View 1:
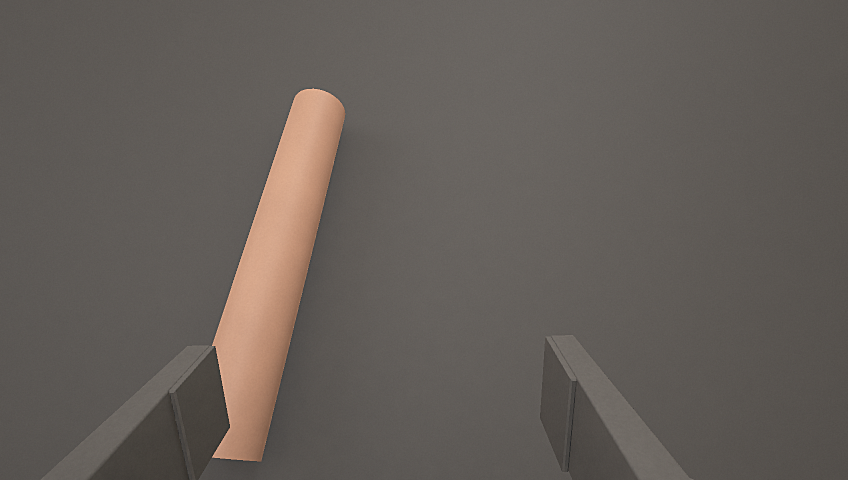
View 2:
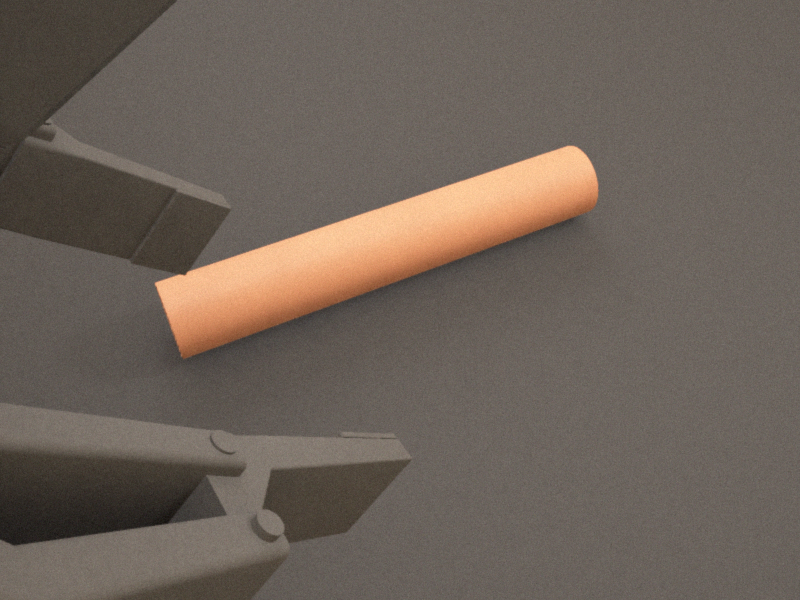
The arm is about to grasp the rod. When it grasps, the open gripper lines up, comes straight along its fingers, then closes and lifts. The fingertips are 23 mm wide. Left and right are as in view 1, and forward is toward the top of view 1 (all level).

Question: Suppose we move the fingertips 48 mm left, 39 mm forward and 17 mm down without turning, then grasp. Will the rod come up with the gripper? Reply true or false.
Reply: false

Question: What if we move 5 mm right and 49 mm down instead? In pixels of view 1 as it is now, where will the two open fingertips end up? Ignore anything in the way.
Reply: (298, 411) and (522, 404)

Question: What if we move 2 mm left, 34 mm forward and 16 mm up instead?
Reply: (219, 233) and (532, 225)

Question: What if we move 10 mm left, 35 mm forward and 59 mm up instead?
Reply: (59, 97) and (540, 86)

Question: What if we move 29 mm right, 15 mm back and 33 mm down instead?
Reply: (356, 459) and (617, 451)

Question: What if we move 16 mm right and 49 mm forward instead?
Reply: (313, 215) and (571, 208)

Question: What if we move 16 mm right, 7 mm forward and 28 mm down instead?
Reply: (317, 378) and (567, 371)

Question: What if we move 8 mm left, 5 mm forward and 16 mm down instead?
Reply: (223, 377) and (498, 369)

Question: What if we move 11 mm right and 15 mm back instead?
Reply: (258, 453) and (600, 443)
